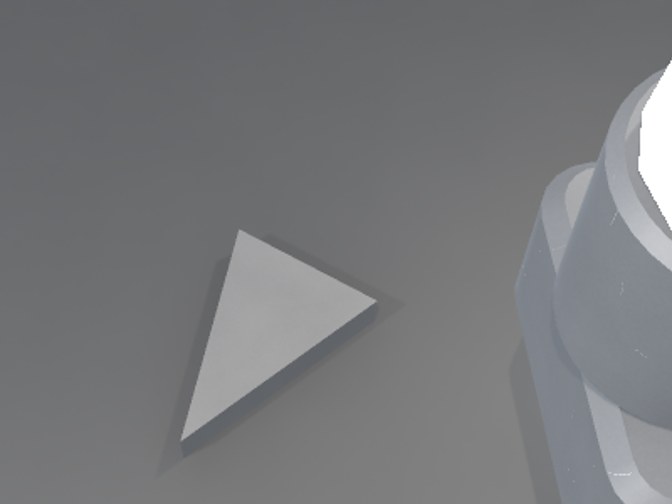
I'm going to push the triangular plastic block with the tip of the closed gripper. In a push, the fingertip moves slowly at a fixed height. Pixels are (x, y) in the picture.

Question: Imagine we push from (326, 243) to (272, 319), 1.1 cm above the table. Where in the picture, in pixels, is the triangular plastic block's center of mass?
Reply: (267, 330)

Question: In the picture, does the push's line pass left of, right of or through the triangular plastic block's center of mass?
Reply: Through it

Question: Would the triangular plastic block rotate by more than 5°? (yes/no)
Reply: no
